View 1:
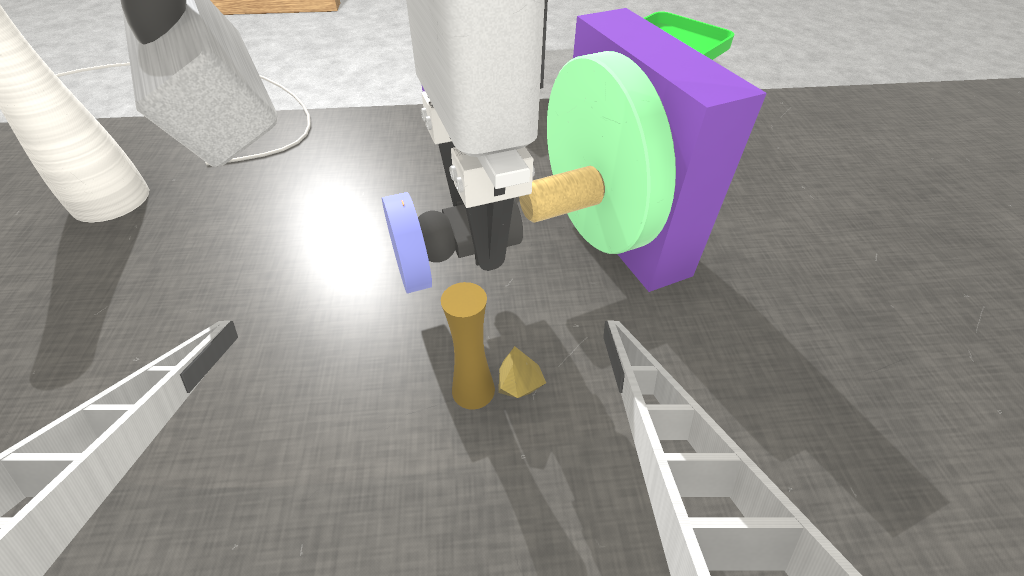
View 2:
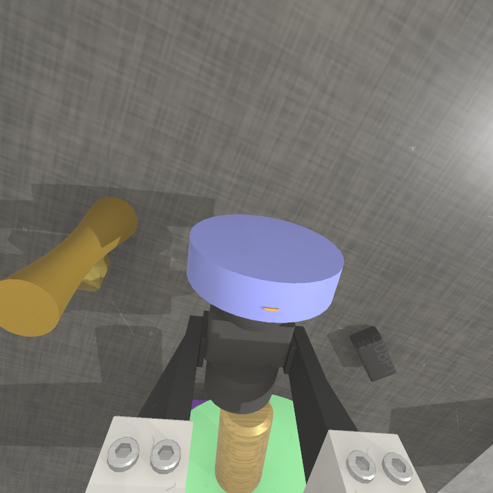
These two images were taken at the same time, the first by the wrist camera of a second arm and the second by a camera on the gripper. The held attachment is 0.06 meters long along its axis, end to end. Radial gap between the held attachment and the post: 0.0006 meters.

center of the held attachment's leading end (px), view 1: (513, 218)
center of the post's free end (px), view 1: (525, 203)
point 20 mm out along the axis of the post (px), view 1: (489, 213)
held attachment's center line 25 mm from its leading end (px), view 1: (466, 229)
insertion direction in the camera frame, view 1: [0.92, -0.29, 0.27]
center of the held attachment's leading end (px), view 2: (238, 383)
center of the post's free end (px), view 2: (247, 407)
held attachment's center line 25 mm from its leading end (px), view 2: (248, 332)
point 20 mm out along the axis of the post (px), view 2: (252, 368)
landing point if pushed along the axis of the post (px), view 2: (236, 398)
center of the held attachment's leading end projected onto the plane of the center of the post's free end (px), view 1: (529, 214)
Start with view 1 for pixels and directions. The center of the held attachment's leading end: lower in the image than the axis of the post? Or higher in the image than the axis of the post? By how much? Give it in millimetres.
5 mm lower
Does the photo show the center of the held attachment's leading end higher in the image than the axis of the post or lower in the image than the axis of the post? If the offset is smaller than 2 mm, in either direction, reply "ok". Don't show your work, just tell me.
lower
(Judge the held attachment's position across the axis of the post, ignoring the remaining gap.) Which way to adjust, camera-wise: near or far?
Far.
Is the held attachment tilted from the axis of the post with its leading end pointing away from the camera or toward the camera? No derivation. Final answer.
toward
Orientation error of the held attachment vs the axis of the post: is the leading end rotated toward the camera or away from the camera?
toward
